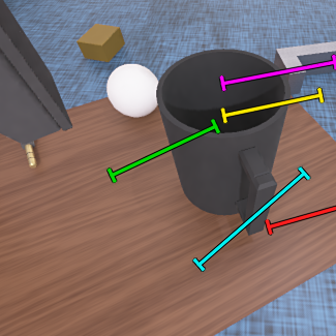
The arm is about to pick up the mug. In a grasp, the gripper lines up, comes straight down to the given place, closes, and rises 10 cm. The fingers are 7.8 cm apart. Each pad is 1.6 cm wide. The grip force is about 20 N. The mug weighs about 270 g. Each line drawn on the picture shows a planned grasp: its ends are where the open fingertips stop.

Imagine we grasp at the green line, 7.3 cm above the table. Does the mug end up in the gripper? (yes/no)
yes
